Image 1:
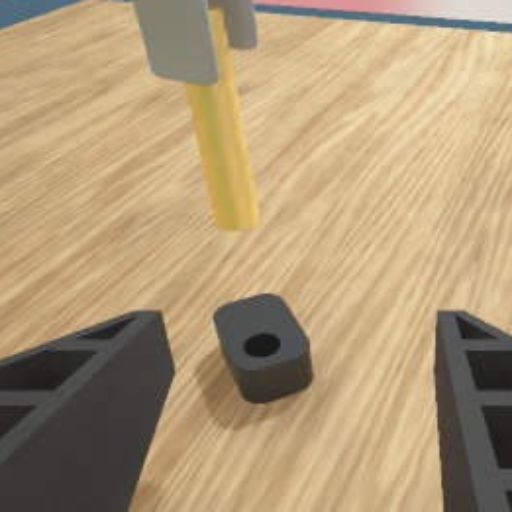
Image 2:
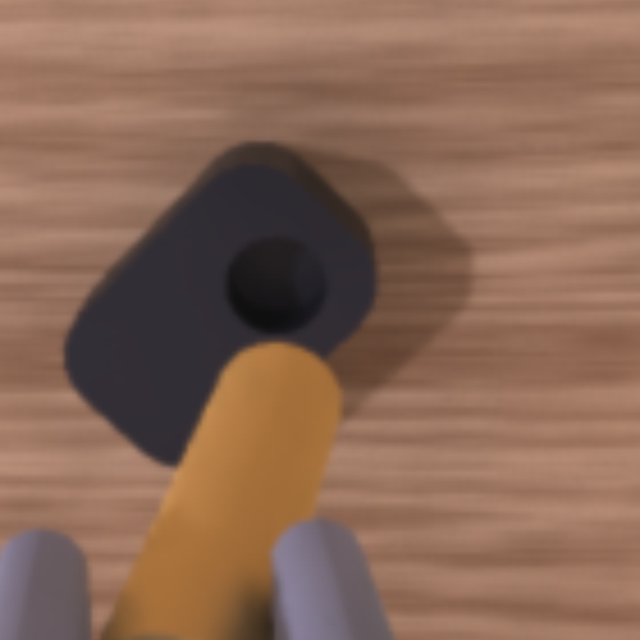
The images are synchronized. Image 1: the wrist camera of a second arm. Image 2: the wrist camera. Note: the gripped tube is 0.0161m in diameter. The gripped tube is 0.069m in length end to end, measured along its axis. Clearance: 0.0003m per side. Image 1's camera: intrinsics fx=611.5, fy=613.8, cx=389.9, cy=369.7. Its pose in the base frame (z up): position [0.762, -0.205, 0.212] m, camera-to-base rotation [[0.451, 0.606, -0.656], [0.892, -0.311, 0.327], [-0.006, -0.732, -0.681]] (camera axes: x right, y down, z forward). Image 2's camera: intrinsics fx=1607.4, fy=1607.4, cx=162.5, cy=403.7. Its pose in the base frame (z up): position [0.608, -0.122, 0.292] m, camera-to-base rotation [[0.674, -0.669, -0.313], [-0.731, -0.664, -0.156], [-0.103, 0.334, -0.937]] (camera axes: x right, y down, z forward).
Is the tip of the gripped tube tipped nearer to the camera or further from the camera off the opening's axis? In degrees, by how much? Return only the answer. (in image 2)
5.5° nearer

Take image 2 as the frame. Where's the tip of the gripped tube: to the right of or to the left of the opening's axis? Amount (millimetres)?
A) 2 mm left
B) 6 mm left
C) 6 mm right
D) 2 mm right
D

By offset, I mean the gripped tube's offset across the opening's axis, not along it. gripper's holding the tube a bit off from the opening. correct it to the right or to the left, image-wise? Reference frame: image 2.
to the left
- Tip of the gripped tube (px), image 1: (238, 222)
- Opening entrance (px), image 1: (262, 345)
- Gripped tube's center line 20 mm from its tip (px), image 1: (227, 168)
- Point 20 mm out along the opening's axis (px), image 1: (255, 309)
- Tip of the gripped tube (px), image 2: (278, 401)
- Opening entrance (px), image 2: (275, 286)
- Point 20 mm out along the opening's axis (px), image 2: (271, 320)
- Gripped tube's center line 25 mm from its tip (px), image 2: (246, 490)
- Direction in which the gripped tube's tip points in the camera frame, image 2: [0.21, -0.41, 0.89]
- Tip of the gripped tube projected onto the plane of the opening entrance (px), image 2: (292, 275)
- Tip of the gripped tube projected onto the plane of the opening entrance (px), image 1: (262, 349)
